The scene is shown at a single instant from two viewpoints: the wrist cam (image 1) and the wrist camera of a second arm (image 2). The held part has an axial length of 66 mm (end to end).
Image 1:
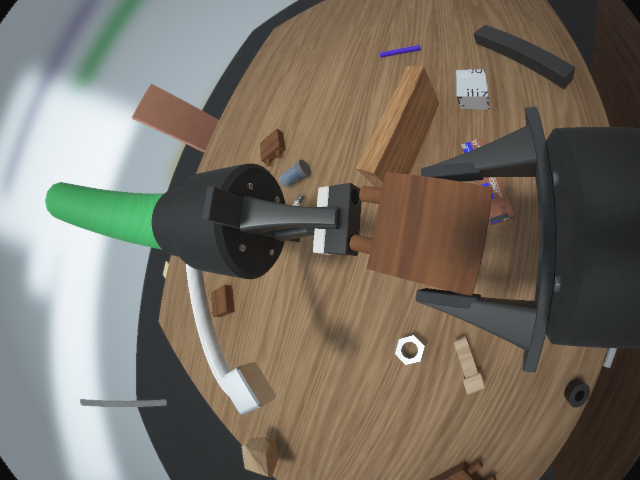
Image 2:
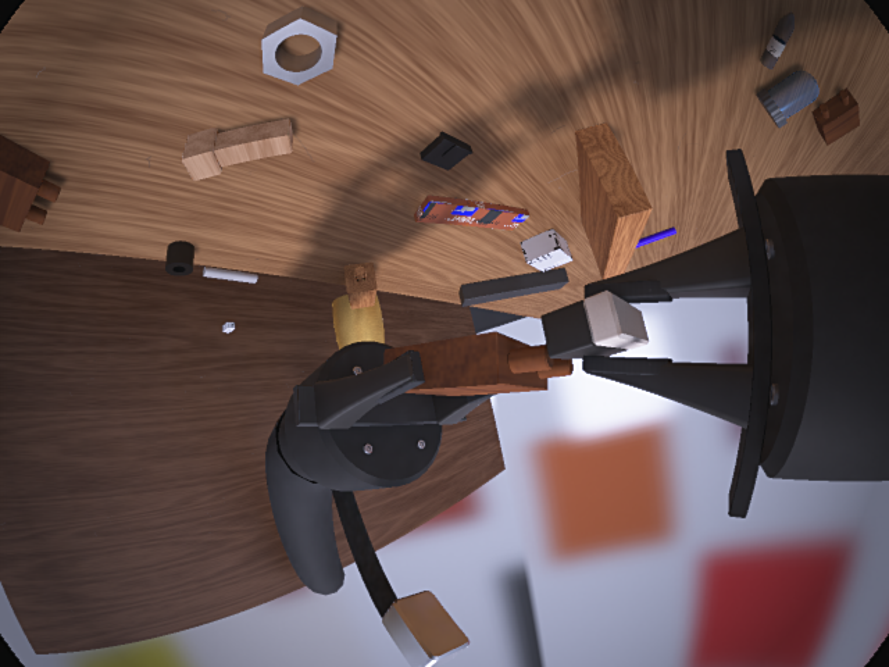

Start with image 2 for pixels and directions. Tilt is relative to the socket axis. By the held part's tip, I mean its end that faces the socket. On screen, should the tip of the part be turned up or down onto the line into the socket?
up

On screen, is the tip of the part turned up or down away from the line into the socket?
down

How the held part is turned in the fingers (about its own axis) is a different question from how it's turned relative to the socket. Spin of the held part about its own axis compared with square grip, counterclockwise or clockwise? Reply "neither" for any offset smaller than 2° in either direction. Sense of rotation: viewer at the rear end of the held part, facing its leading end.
neither

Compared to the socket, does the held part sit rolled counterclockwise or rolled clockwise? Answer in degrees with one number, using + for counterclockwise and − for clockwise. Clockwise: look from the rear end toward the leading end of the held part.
+4

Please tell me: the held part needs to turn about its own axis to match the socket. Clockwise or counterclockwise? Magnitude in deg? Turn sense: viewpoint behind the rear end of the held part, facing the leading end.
4° clockwise

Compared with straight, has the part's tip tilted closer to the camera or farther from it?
Farther from the camera.

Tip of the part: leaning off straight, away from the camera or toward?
Away

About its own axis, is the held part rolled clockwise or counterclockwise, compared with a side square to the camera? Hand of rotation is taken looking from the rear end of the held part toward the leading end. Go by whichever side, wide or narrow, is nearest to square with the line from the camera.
Counterclockwise
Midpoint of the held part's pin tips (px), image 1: [357, 217]
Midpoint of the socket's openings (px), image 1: [354, 219]
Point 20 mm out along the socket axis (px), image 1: [387, 218]
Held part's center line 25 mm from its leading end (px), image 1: [402, 225]
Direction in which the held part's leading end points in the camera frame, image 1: [-0.82, -0.20, 0.53]
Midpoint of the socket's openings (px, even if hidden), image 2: [571, 340]
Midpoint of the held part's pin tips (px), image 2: [561, 361]
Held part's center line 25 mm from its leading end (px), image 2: [500, 368]
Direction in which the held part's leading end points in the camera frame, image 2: [0.80, -0.14, -0.58]
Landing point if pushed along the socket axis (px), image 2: [574, 357]
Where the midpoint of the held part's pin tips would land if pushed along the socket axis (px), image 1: [348, 218]

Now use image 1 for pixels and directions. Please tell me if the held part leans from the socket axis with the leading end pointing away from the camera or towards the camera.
Towards
